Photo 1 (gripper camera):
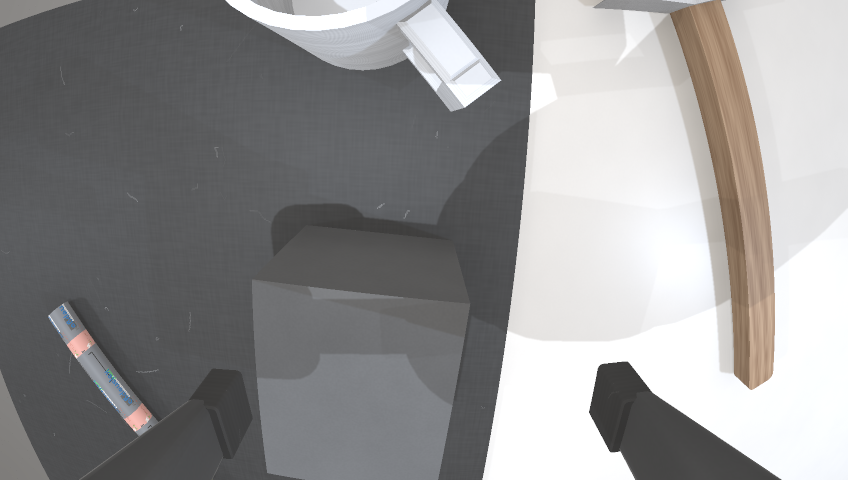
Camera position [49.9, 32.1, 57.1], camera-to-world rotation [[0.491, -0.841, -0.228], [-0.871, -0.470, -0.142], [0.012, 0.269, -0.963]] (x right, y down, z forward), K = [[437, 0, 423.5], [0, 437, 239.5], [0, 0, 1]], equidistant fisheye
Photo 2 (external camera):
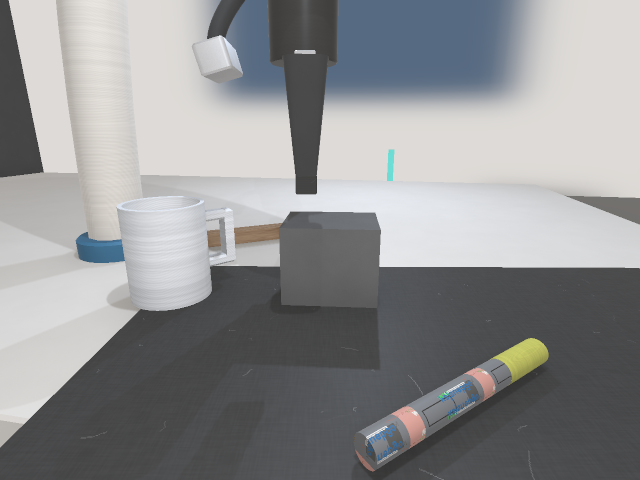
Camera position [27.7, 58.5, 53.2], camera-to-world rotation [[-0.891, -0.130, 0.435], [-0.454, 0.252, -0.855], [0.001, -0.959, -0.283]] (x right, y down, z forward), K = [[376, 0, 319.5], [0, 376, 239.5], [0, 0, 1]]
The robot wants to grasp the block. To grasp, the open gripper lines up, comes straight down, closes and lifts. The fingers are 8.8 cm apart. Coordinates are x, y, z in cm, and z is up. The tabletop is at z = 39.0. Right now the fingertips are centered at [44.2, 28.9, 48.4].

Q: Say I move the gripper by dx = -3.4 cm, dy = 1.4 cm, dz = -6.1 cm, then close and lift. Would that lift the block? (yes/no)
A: yes
